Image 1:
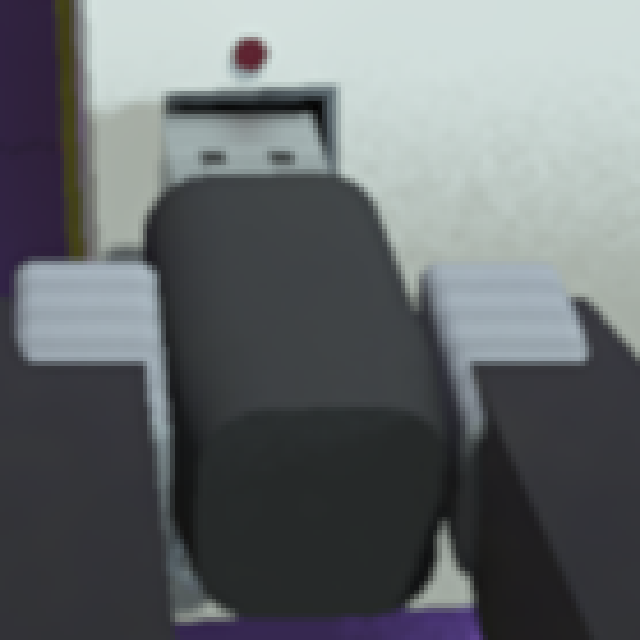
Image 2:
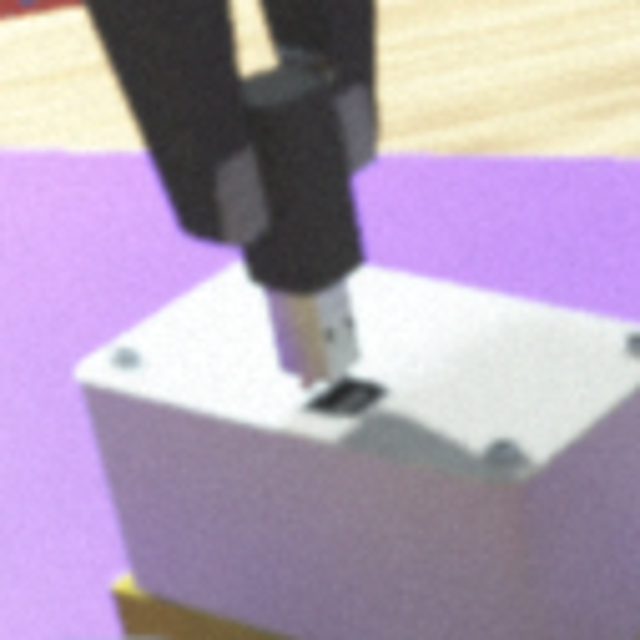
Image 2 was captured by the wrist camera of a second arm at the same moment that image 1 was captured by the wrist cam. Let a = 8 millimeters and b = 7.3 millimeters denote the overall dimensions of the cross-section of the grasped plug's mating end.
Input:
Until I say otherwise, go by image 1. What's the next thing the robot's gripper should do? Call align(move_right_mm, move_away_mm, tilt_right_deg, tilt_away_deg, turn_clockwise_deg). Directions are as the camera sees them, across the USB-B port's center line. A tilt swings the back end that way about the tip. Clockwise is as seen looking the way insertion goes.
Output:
align(1.2, 1.5, -1, 0, -3)

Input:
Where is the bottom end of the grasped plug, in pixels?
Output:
[233, 176]

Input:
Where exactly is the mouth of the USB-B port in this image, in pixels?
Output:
[251, 161]

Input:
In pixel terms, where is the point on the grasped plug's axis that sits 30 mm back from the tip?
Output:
[305, 460]

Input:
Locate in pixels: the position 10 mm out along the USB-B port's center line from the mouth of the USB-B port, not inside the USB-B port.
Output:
[269, 239]

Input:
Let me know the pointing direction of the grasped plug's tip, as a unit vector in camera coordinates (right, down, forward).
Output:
[-0.04, -0.44, 0.90]

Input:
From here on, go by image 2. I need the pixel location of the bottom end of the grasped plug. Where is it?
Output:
[325, 366]

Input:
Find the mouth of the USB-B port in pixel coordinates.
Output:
[348, 397]

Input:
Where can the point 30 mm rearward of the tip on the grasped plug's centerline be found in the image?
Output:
[278, 124]

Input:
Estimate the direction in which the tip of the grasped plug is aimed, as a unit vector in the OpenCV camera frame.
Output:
[0.10, 0.84, 0.54]

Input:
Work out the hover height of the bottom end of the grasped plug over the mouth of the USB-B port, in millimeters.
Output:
4.6 mm

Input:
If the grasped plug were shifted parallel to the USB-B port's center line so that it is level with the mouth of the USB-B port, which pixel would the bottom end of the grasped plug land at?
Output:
[332, 401]

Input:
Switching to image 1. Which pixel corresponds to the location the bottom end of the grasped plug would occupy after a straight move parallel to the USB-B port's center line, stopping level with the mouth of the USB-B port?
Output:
[226, 142]
